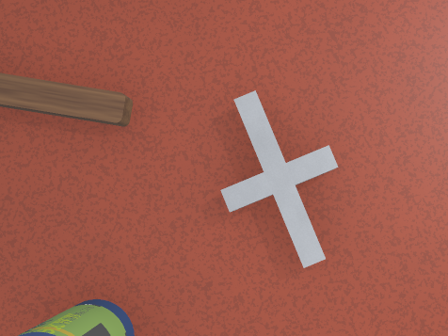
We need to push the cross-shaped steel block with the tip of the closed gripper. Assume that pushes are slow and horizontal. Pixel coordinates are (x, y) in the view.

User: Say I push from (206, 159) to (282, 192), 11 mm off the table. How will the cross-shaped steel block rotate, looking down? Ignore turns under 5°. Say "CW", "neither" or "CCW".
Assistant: CCW
